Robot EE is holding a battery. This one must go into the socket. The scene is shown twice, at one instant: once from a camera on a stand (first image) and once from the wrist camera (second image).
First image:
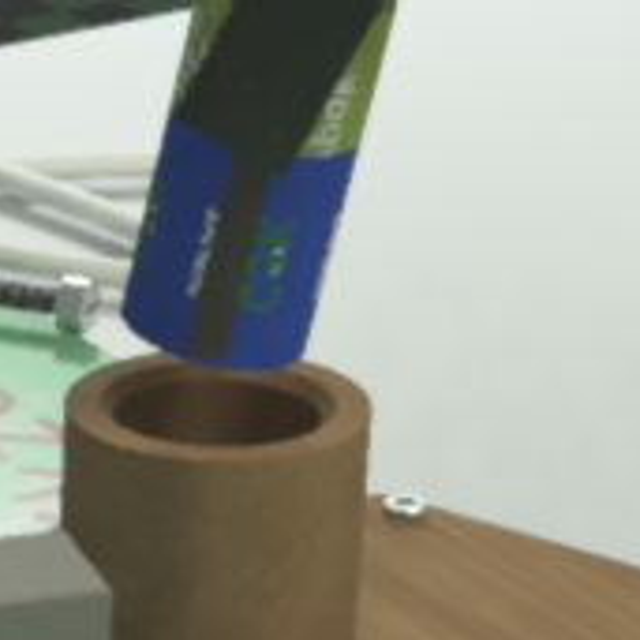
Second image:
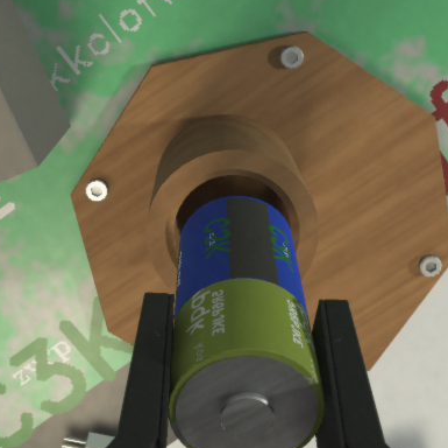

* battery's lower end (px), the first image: (211, 332)
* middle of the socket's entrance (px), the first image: (217, 403)
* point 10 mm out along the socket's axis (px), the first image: (221, 334)
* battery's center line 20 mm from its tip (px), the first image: (246, 195)
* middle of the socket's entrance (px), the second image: (232, 234)
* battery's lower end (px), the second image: (236, 244)
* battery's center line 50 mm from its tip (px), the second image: (246, 412)
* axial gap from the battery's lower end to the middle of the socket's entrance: 10 mm
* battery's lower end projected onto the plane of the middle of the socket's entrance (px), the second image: (234, 229)
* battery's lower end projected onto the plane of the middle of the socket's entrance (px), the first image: (208, 401)
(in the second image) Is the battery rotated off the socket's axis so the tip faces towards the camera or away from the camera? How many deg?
towards, 10.5 deg
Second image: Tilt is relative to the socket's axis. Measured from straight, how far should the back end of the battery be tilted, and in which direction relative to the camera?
10.5°, toward the camera
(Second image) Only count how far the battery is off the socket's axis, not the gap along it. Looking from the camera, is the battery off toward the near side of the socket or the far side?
Near side
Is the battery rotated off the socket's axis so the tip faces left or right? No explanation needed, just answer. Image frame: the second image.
right
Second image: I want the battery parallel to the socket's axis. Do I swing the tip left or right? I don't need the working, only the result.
left
